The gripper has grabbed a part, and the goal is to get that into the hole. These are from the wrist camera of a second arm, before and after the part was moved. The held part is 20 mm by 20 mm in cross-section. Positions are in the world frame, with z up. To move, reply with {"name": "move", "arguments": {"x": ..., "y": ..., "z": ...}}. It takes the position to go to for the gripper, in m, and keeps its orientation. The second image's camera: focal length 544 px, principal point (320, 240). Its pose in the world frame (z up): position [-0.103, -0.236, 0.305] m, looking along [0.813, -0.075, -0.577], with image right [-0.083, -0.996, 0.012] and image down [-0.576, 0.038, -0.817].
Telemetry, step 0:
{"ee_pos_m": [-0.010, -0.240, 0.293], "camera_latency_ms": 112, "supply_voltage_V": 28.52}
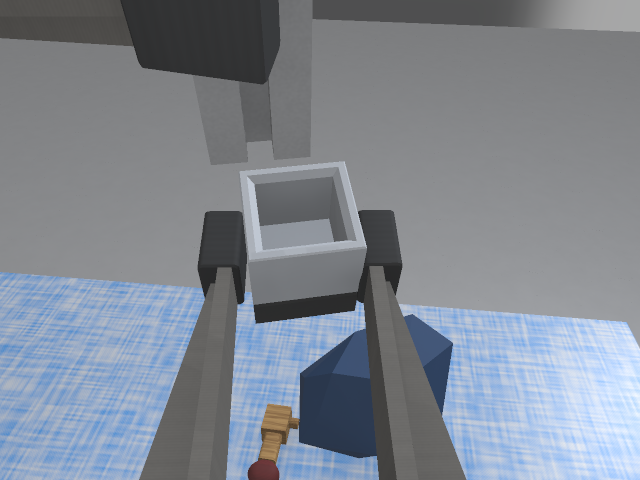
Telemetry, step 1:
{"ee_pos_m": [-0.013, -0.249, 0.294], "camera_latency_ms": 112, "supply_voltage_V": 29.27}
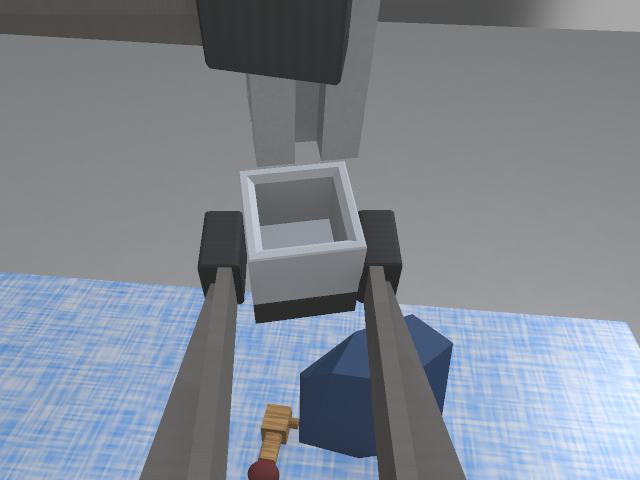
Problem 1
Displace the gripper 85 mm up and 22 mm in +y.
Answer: {"name": "move", "arguments": {"x": -0.013, "y": -0.227, "z": 0.379}}
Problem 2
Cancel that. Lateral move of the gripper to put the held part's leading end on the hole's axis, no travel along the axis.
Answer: {"name": "move", "arguments": {"x": -0.013, "y": -0.249, "z": 0.294}}
